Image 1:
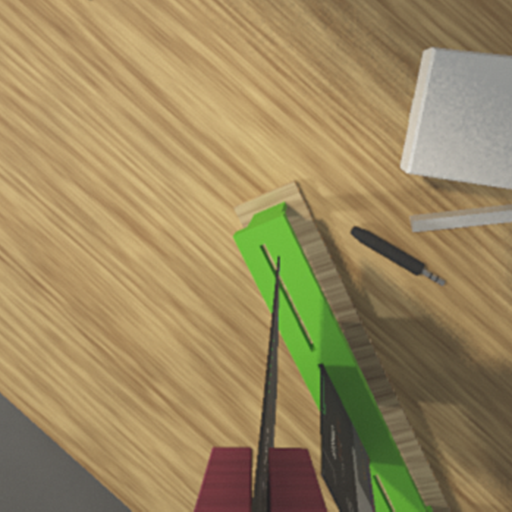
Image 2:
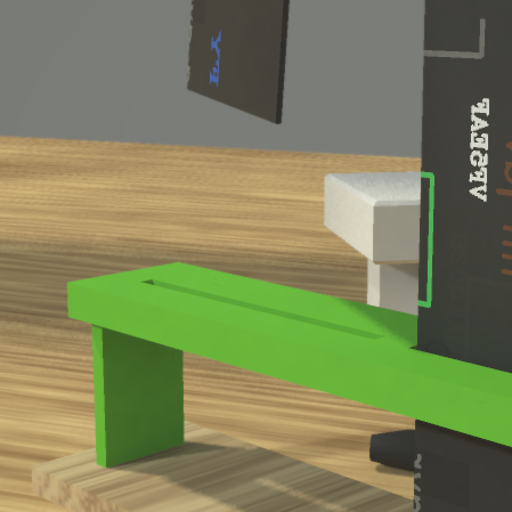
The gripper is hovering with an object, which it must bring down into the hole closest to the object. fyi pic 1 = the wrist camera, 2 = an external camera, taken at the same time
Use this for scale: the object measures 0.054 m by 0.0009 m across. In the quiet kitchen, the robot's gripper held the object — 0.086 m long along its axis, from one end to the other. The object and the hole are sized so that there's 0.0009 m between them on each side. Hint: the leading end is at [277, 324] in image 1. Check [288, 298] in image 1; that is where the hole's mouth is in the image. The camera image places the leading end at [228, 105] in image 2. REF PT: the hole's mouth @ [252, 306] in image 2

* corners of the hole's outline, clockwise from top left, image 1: [259, 245], [264, 243], [316, 350], [311, 352]
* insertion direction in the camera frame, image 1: [0.15, -0.17, 0.97]
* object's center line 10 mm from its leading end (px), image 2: [232, 43]
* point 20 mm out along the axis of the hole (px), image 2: [252, 185]
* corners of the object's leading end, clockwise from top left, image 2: [188, 90], [193, 90], [278, 123], [272, 123]
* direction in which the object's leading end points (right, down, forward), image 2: [-0.08, 0.97, 0.21]
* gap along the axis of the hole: 32.3 mm
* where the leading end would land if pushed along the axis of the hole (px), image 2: [230, 296]
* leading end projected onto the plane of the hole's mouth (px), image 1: [285, 282]

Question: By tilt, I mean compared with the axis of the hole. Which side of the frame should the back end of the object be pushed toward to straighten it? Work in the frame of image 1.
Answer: Left

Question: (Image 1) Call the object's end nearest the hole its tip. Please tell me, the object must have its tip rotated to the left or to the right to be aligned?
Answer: To the right.

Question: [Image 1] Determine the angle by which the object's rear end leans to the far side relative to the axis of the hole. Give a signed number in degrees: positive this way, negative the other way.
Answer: 1

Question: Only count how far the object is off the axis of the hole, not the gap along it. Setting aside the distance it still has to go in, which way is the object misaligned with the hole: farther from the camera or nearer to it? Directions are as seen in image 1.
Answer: Nearer

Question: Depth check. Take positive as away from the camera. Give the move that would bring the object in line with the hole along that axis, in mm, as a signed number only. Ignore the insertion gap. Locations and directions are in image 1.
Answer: +7.7

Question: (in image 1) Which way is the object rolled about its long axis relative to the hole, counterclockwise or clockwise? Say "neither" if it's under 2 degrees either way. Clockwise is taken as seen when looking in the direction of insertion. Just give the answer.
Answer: clockwise

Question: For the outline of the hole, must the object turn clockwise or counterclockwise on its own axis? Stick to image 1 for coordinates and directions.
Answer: counterclockwise

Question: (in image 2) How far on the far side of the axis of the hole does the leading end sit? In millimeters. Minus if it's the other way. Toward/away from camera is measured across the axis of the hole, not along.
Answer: 7.2

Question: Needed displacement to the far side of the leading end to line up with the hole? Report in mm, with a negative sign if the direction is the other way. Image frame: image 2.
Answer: -7.2
